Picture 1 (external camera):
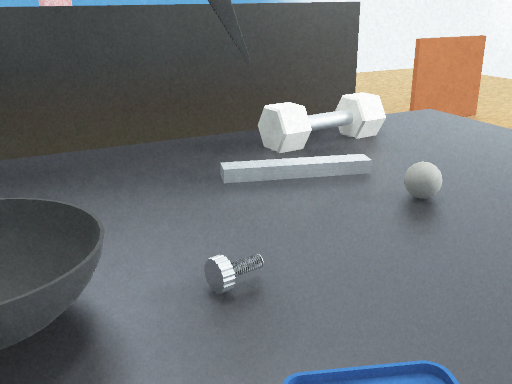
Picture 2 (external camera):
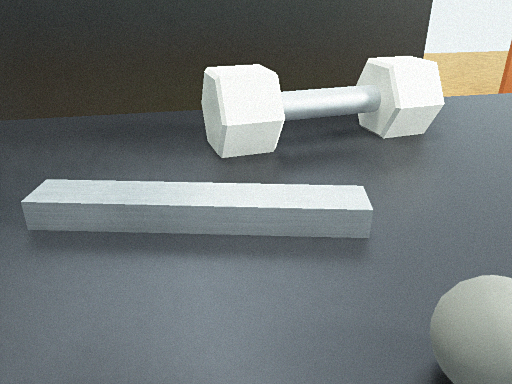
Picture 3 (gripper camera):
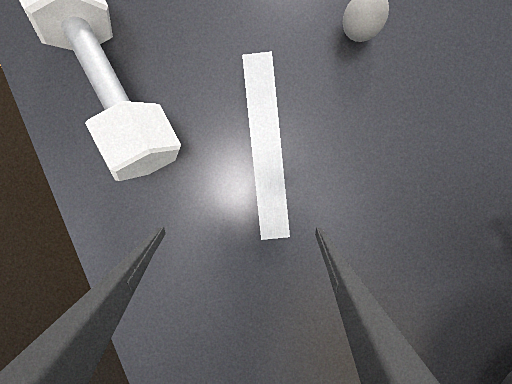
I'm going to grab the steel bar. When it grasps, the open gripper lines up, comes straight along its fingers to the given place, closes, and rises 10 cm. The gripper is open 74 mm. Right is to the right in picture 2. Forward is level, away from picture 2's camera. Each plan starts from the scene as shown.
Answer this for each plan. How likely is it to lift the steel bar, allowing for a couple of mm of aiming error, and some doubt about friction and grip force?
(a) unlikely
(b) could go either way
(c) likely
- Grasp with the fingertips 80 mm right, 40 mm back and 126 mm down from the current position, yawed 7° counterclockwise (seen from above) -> b
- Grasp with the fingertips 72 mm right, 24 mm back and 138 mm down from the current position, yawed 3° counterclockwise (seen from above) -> c
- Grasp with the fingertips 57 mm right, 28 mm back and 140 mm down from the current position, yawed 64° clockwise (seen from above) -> a
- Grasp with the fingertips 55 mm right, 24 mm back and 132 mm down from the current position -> c
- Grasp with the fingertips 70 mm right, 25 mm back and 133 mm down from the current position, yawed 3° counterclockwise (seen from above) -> c
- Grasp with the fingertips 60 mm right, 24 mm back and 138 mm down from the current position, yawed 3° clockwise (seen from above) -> c
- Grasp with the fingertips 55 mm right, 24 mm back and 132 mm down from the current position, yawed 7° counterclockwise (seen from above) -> c
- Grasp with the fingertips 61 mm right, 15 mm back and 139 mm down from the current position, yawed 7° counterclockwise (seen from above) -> c
